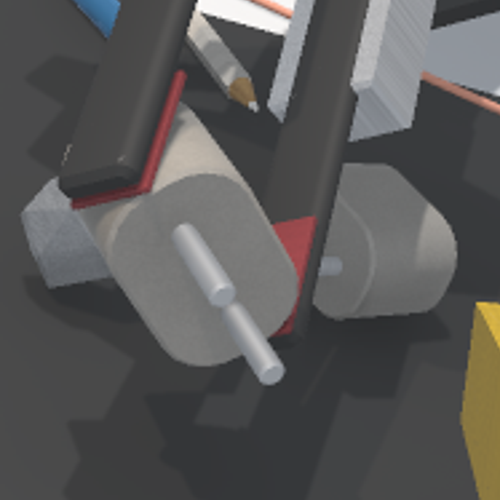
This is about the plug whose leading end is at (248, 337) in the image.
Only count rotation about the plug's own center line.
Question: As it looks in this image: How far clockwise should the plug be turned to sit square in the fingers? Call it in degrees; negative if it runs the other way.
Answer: -11
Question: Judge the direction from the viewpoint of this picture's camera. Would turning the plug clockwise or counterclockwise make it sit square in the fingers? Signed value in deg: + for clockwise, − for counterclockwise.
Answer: -11
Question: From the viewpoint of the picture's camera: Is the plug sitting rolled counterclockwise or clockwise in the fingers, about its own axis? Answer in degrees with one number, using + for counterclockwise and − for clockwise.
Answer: -11
